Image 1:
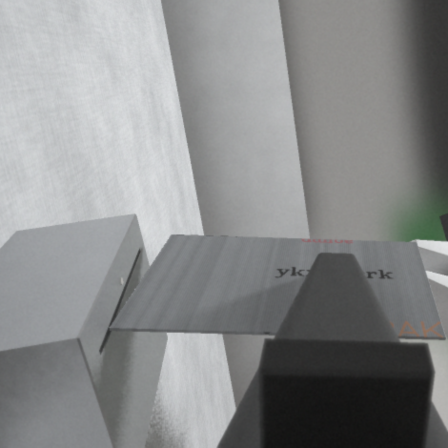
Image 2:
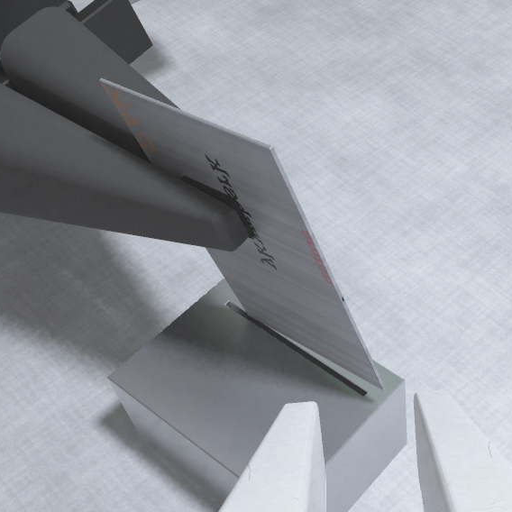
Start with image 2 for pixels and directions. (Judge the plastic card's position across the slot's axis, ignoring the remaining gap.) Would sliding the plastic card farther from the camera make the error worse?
No
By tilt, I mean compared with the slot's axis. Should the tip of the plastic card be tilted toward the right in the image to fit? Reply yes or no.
no
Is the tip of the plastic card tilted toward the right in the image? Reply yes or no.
yes
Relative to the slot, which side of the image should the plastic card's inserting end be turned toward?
Left
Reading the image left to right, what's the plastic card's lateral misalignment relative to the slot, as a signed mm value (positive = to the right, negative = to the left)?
+5 mm
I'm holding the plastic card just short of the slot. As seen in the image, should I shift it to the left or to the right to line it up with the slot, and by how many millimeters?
To the left, 5 mm
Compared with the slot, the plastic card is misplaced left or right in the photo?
Right
